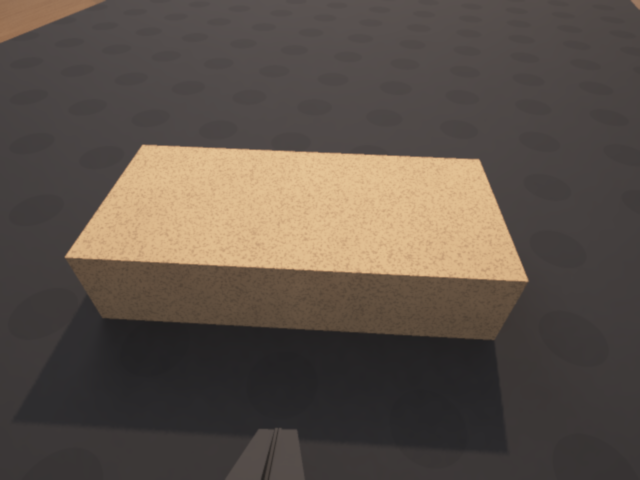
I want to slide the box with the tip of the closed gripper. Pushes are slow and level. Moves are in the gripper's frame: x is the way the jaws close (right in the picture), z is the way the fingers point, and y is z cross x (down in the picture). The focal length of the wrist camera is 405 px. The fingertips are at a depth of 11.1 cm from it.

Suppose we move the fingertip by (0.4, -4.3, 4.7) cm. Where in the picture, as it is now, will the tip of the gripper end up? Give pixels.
(302, 266)

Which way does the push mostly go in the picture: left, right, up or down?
up

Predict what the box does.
It slides along with almost no turn.
